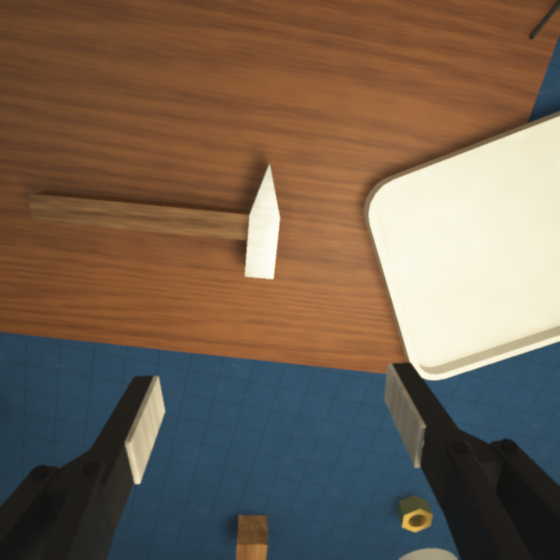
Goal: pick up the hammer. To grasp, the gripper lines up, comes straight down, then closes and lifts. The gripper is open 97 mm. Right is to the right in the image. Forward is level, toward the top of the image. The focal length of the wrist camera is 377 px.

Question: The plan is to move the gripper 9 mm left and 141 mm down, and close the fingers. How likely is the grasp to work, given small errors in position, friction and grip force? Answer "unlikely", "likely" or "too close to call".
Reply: too close to call
